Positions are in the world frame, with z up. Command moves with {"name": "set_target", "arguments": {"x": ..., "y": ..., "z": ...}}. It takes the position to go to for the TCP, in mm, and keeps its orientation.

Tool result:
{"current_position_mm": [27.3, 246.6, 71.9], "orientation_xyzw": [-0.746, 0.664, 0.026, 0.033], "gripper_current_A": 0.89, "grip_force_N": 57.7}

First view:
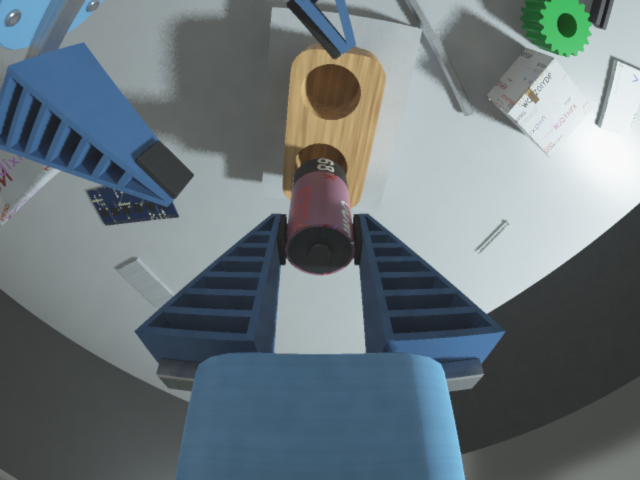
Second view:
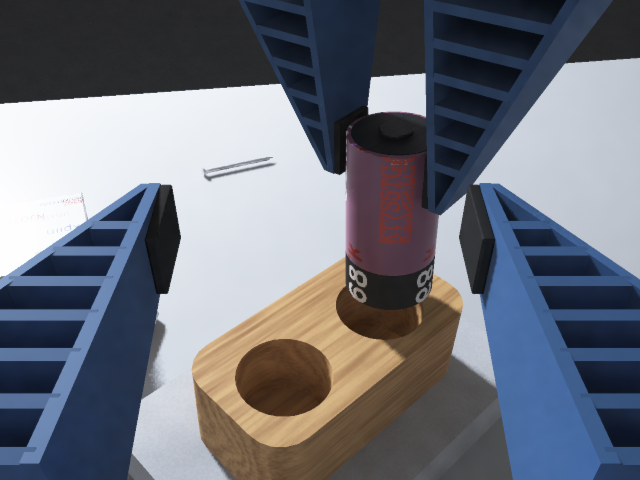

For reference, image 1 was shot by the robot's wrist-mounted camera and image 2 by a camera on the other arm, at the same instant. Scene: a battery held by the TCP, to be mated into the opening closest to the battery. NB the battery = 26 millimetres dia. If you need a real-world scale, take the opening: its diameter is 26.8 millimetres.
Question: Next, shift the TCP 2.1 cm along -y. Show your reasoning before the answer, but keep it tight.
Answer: Now at [27.3, 246.6, 71.9]
Move by [0.0, -21.0, 0.0]
x: 27.3 + 0.0 = 27.3
y: 246.6 - 21.0 = 225.6
z: 71.9 + 0.0 = 71.9
=> {"name": "set_target", "arguments": {"x": 27.3, "y": 225.6, "z": 71.9}}
